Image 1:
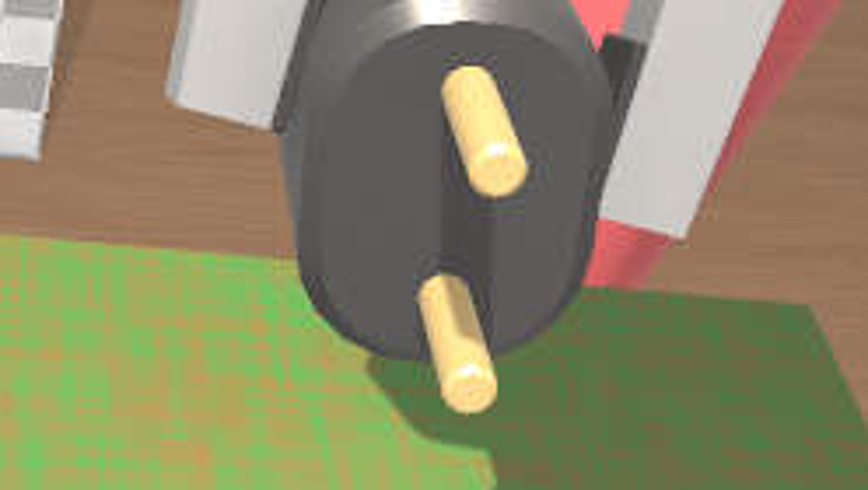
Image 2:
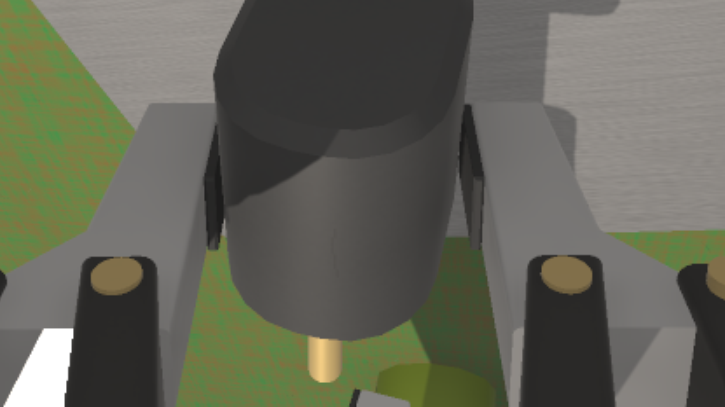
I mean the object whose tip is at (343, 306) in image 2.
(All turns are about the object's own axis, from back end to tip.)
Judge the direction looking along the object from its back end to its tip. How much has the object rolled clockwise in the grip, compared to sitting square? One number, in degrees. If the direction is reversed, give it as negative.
14

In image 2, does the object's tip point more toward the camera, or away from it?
away

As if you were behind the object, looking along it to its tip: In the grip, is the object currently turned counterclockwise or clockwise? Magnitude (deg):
clockwise, 14°

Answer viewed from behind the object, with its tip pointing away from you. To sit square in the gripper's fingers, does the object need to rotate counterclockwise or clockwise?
counterclockwise
